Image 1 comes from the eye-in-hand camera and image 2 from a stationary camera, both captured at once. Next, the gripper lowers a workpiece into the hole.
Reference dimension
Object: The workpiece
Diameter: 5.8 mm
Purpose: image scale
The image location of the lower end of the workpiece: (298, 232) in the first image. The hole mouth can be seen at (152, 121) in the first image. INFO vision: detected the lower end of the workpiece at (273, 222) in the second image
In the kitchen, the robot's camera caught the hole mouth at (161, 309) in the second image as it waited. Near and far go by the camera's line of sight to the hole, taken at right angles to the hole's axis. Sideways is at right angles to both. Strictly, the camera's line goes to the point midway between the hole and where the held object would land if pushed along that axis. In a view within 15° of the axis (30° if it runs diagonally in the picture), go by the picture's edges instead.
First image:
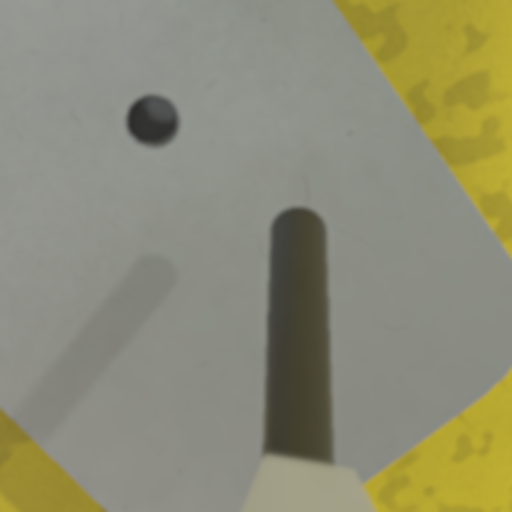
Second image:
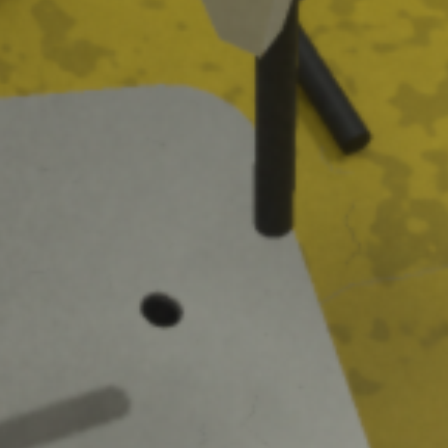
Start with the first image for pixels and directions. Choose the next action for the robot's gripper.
Swing the workpiece's back end 13.8° right, pivoting on its tip. Move the workpiece 9 mm left and 6 mm toward the camera. Then push it straight in.
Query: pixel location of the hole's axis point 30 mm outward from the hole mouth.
(192, 213)
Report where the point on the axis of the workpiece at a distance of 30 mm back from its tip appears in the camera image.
(298, 401)
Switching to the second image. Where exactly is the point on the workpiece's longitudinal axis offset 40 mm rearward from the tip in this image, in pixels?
(276, 51)
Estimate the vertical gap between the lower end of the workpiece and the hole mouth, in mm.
32 mm
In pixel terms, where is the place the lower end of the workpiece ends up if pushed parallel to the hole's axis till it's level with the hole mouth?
(220, 347)
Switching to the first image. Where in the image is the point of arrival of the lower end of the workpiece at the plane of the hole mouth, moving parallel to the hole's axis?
(240, 133)
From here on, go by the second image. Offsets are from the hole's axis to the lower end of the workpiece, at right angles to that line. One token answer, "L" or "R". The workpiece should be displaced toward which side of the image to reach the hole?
L
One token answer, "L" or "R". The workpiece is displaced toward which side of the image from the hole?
R
